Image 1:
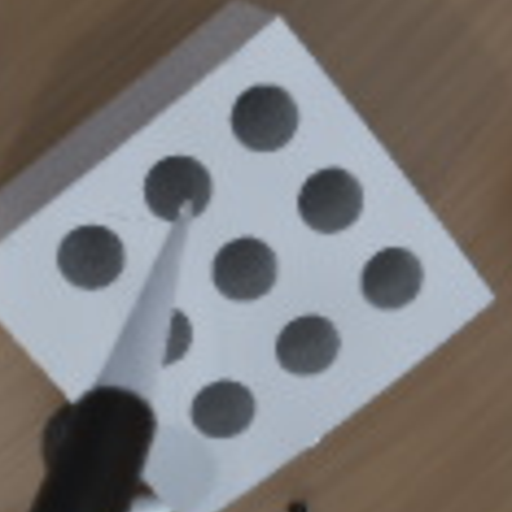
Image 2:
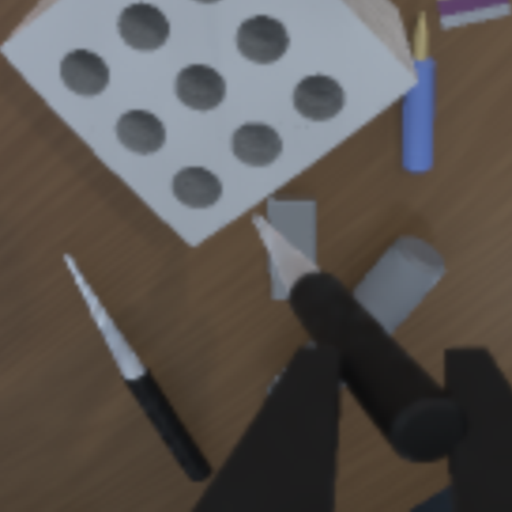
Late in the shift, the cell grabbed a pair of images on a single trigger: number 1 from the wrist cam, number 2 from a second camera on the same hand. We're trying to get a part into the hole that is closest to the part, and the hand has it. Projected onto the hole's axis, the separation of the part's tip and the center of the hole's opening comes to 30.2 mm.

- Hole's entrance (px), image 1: (178, 189)
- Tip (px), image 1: (188, 203)
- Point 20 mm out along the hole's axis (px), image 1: (188, 215)
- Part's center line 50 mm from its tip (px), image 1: (124, 390)
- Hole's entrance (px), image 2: (256, 144)
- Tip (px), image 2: (256, 217)
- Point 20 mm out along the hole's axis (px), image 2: (252, 181)
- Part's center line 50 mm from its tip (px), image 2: (308, 286)
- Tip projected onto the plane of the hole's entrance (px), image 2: (261, 160)
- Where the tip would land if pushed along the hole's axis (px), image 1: (172, 165)
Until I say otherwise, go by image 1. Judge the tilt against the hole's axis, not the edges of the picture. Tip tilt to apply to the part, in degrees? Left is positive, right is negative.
+14°
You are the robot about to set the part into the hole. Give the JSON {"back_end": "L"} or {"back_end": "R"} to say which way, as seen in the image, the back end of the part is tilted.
{"back_end": "L"}
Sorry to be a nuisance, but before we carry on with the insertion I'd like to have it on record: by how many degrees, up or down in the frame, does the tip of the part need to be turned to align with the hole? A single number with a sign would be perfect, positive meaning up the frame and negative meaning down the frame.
-15°
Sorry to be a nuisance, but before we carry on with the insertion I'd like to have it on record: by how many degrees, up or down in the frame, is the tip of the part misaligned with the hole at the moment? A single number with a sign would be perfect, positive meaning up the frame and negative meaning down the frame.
+15°
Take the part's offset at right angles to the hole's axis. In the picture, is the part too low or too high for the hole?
It's too high in the picture.
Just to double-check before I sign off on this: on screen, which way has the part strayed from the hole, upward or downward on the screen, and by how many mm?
Upward, 4.5 mm
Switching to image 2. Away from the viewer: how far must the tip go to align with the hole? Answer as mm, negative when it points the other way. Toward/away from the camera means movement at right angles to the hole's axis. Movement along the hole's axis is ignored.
-4.4
